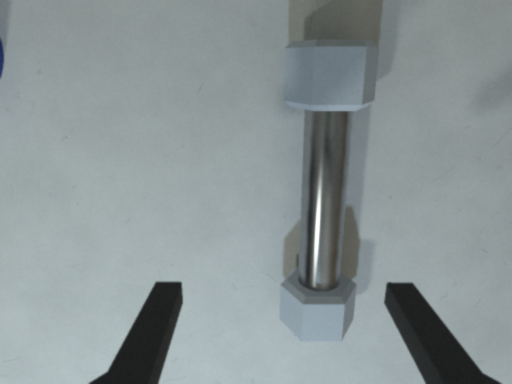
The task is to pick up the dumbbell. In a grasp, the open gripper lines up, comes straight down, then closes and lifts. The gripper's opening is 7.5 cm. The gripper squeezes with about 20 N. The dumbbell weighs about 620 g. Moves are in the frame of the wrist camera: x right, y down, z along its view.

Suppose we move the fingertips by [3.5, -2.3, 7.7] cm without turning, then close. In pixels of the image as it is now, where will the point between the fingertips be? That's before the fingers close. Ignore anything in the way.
[335, 217]

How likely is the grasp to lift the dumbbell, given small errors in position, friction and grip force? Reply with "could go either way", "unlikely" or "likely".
likely
